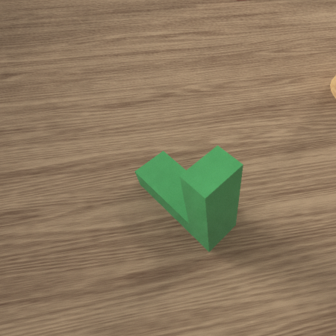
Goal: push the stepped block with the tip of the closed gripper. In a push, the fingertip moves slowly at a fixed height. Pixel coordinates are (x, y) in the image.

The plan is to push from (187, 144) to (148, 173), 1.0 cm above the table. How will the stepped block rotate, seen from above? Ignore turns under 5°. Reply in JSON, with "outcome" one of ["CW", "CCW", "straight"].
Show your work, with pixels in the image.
In the image, it goes mostly left.
The center of mass is at (194, 197). Projected to the push's height, it's at (196, 207).
The push's line passes above the center of mass.
Pushing left, above the center of mass, turns it counterclockwise.
Answer: {"outcome": "CCW"}
